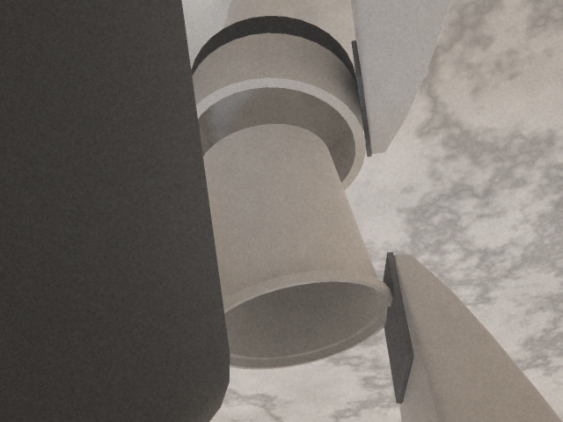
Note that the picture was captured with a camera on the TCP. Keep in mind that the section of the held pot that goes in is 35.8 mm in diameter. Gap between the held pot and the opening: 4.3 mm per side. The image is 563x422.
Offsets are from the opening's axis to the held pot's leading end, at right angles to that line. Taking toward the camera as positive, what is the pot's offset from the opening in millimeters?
-2 mm

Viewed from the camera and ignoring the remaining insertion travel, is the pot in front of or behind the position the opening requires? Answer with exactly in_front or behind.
behind

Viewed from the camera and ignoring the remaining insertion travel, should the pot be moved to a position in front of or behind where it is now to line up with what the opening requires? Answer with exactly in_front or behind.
in_front

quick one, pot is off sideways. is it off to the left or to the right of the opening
to the left

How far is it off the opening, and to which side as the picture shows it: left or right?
2 mm to the left

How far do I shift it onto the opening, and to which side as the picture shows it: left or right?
2 mm to the right

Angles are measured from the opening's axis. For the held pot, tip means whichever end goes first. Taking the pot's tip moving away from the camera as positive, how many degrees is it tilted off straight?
-3°

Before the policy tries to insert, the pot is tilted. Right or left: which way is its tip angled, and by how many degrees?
Left, 11 degrees

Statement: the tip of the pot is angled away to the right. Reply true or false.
false
